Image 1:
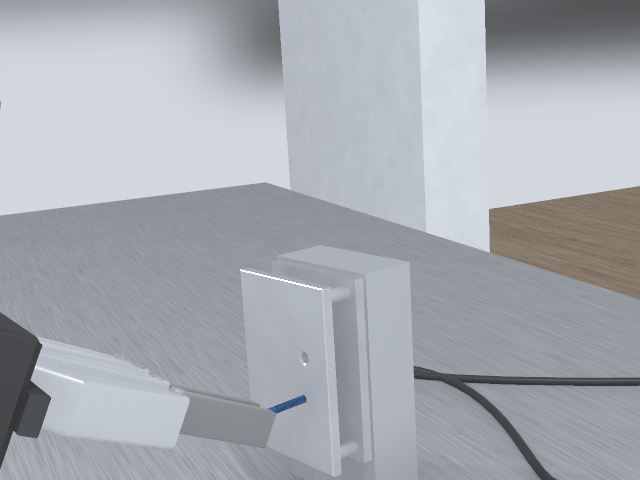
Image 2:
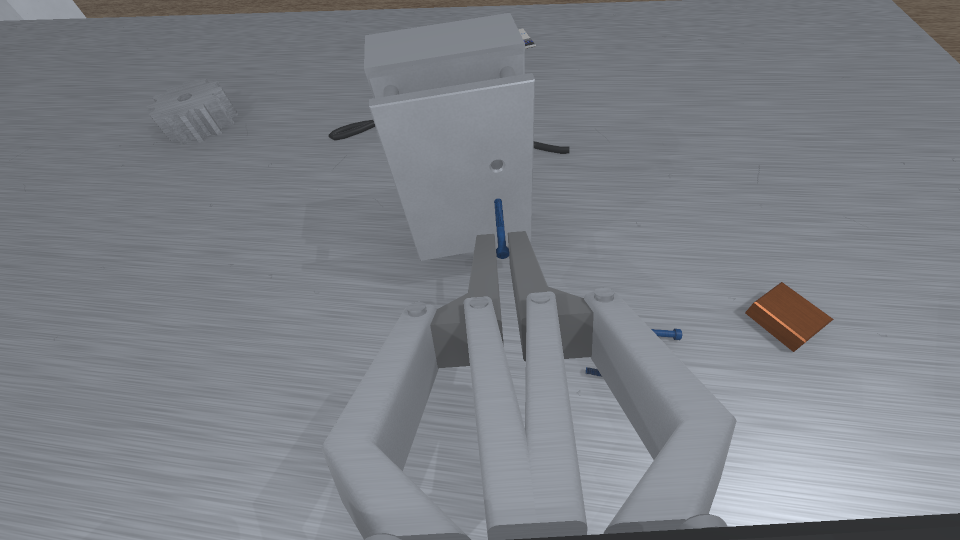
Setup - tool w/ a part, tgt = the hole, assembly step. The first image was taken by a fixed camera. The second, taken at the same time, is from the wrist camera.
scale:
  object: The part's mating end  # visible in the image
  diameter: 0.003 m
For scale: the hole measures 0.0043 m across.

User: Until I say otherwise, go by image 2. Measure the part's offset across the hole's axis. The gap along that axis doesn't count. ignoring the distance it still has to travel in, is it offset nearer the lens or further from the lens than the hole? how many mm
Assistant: further from the lens, 15.9 mm

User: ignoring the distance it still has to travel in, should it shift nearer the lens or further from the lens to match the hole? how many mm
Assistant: nearer the lens, 15.9 mm

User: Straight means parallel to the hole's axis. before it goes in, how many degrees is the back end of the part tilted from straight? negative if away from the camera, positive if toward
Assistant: -2.4°

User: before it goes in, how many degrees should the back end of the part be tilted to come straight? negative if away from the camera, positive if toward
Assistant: +2.4°

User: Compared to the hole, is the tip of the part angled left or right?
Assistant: Right.

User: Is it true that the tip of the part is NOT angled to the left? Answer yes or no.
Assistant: yes

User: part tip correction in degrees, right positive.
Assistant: -7.0
